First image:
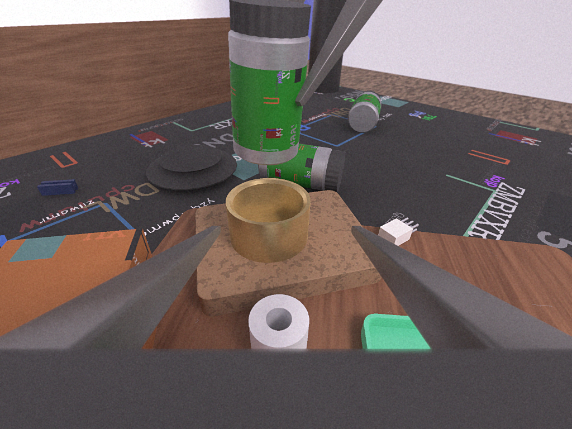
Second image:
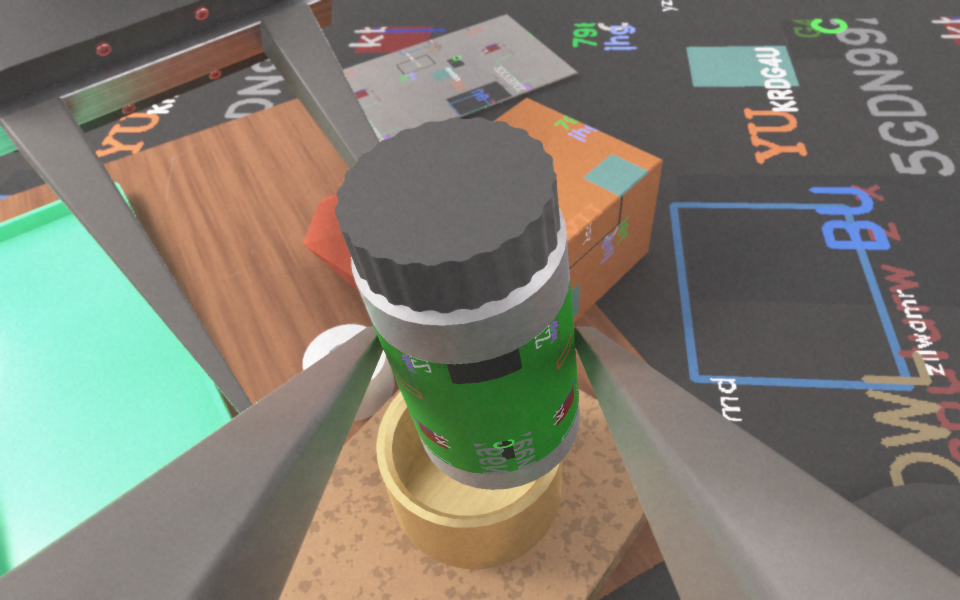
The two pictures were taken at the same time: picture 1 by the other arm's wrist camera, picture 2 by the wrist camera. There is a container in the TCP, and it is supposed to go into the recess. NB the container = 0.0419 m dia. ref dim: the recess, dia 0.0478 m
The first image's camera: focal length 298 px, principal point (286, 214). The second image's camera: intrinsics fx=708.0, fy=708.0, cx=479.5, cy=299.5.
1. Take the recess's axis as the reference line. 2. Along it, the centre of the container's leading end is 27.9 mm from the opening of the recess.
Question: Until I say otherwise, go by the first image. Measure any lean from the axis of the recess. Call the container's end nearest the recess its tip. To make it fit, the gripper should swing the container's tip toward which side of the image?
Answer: Right
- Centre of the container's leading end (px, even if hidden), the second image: (499, 418)
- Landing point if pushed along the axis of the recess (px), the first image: (266, 187)
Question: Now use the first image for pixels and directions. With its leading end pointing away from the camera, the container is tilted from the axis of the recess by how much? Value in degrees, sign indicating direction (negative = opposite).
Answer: 3
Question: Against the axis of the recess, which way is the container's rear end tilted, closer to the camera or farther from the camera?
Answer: Closer
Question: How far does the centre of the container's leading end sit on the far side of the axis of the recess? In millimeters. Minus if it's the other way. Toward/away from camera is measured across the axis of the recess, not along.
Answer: 15
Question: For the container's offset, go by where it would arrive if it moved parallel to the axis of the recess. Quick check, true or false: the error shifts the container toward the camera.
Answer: False
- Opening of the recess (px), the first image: (268, 198)
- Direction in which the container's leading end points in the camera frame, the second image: [0.15, 0.65, 0.75]
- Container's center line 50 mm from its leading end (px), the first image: (268, 68)
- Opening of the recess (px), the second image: (469, 437)
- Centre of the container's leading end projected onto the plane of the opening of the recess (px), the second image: (504, 468)
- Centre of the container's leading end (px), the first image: (265, 150)
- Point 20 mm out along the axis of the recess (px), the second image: (463, 401)
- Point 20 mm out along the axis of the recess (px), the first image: (267, 172)
